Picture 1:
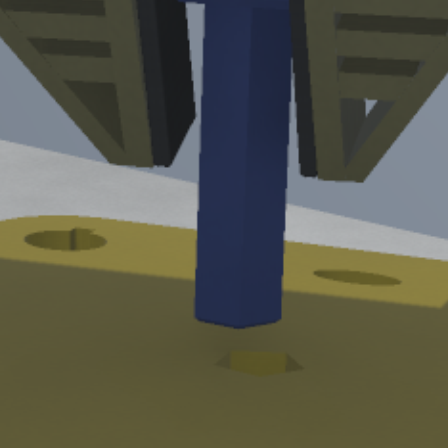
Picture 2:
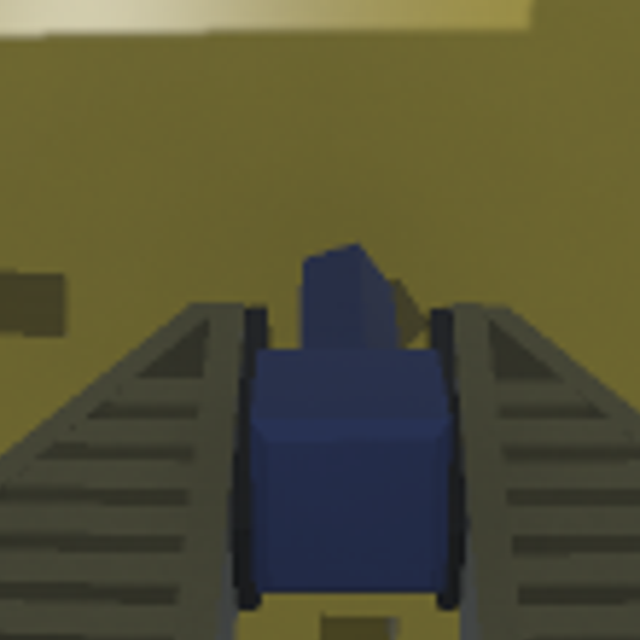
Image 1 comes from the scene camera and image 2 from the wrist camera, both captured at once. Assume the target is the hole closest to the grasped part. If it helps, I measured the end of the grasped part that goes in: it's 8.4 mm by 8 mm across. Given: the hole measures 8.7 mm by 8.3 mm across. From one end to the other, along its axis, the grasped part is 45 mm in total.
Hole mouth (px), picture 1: [259, 362]
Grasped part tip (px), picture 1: [236, 318]
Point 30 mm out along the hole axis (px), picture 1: [275, 47]
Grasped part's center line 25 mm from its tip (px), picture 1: [246, 60]
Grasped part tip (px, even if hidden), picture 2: [342, 285]
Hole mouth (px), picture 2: [380, 321]
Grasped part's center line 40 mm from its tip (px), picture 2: [349, 481]
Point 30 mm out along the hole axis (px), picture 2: [400, 465]
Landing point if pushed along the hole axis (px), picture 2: [341, 275]
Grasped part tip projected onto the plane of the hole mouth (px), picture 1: [235, 345]
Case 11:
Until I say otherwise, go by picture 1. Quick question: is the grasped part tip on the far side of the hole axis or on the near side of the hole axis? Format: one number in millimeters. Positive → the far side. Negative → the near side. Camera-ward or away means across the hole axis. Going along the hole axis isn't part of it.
5
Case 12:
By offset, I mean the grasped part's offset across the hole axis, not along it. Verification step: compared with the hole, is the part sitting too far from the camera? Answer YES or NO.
YES
